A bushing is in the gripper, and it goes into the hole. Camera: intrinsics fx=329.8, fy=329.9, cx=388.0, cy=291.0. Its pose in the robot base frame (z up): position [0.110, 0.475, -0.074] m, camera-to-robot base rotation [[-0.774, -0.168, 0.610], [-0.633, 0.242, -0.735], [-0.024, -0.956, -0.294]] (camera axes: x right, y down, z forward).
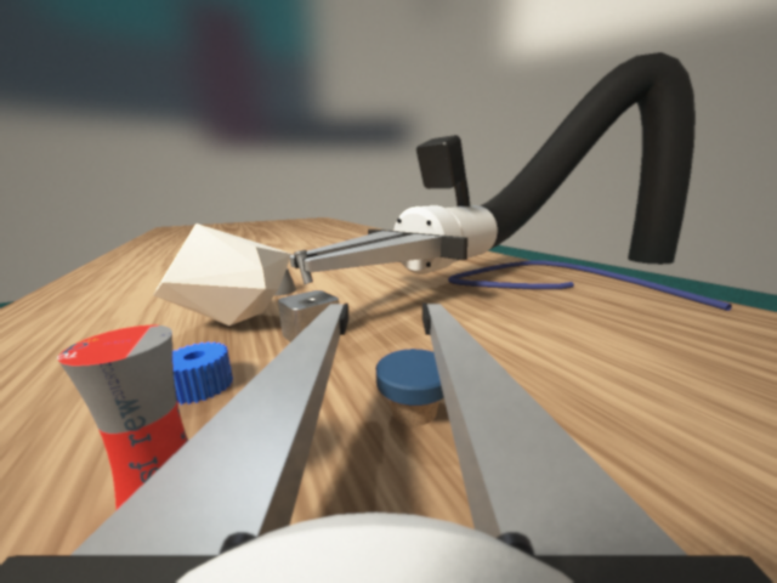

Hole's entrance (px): (309, 301)
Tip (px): (308, 283)
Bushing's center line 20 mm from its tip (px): (300, 254)
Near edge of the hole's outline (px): (309, 303)
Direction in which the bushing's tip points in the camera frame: [0.26, 0.96, 0.01]
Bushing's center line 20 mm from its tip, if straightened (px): (305, 253)
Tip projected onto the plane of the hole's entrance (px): (310, 300)
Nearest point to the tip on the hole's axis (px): (307, 283)
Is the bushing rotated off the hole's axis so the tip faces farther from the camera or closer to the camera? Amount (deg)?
Can't tell exactly from this view: probably between 37 degrees closer and 8 degrees closer. I'd look again from closer, or from another side.
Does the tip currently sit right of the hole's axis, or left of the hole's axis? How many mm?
Right, 0.5 mm
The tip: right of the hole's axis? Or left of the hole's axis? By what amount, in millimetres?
Right, 0.5 mm
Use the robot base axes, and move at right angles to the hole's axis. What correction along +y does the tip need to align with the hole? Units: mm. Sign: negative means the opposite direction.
0.4
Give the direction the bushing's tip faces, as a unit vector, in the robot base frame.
[-0.36, 0.06, -0.93]
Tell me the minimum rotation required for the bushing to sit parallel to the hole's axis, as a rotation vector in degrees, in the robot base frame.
[-3, -21, 0]
